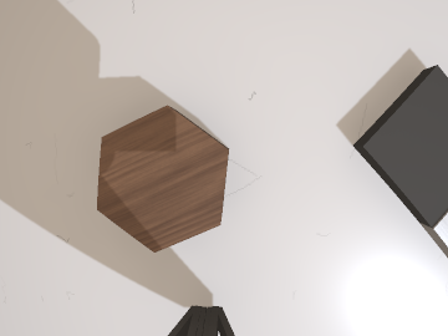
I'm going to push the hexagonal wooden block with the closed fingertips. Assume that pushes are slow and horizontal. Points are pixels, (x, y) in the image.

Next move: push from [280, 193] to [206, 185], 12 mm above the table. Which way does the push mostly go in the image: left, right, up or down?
left

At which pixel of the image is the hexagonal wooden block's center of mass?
[164, 178]

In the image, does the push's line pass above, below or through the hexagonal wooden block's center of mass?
Through it

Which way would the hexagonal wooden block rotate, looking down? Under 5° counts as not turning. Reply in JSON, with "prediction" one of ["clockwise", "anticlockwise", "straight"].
{"prediction": "straight"}
